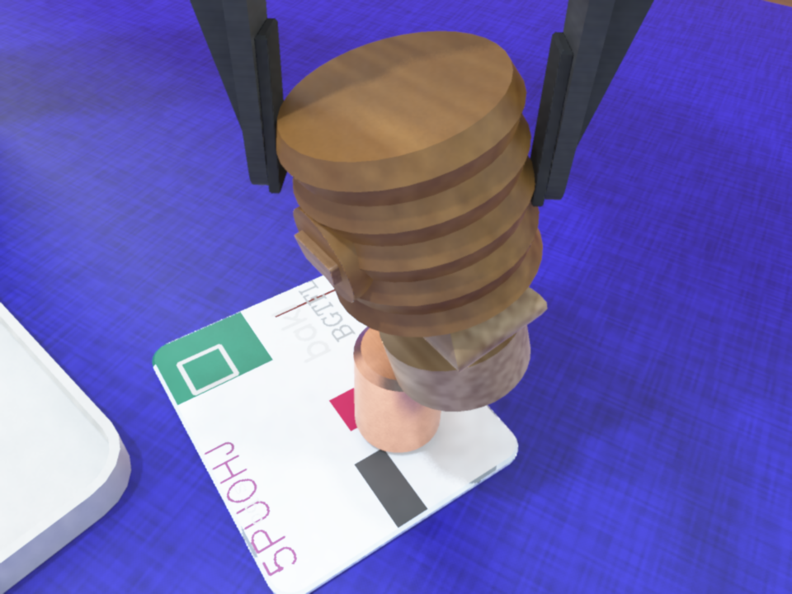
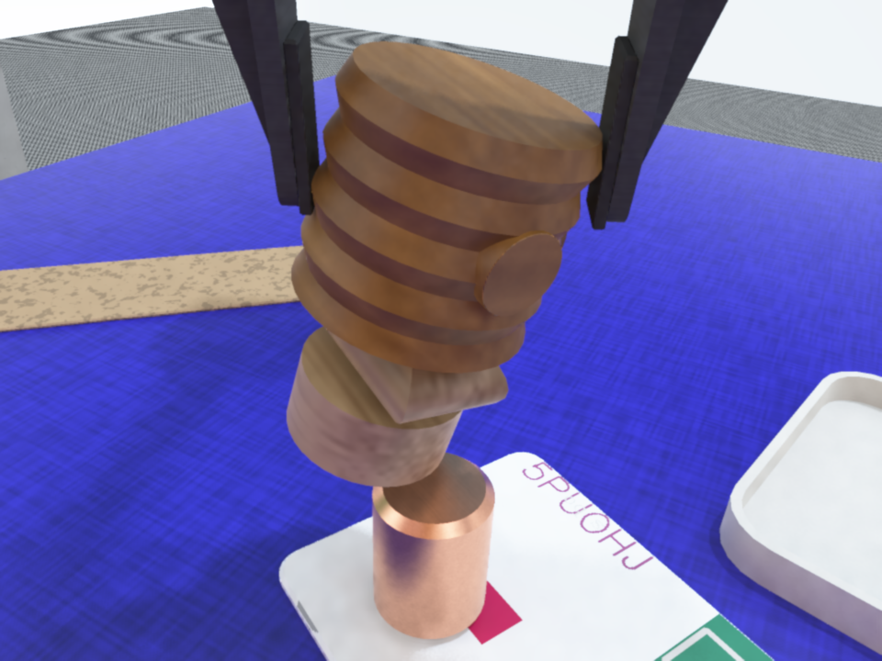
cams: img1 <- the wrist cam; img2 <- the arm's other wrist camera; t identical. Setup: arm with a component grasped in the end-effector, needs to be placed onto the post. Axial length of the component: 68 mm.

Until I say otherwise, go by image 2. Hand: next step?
Tilt the component's upper end 15° left and 2° away from the camera, pivoting on its leading end. Shift the component 13 mm right and 8 mm toward the camera. Then push it straight on.
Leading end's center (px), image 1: (460, 354)
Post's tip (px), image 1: (401, 347)
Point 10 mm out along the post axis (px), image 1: (403, 320)
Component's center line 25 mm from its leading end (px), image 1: (440, 277)
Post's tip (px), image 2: (434, 485)
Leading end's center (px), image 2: (367, 426)
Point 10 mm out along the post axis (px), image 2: (436, 445)
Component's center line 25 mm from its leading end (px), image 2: (402, 324)
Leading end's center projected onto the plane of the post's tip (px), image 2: (368, 456)
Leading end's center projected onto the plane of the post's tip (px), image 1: (457, 374)

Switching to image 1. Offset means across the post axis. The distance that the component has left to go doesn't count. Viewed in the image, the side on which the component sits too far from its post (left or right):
Right

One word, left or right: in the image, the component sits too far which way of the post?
right
